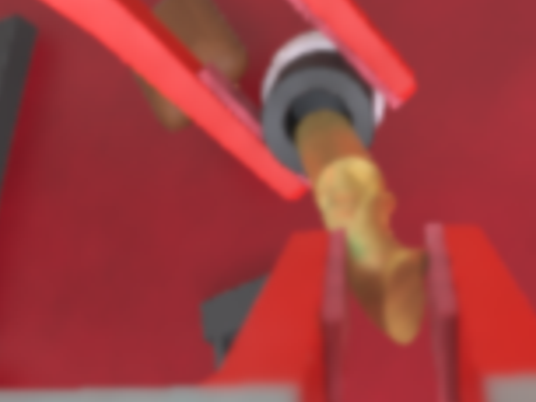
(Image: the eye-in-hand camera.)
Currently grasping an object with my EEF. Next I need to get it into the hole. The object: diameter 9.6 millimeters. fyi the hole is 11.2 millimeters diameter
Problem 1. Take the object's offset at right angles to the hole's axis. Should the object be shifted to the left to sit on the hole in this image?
Yes

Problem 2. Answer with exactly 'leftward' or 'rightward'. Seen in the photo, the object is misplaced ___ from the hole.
rightward

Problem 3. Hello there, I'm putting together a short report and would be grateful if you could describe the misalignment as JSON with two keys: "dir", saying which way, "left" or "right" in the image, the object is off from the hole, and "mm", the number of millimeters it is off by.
{"dir": "right", "mm": 1}

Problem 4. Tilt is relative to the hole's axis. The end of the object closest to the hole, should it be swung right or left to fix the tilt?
It should be swung right.

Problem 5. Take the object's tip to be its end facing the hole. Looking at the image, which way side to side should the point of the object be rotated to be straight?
Right
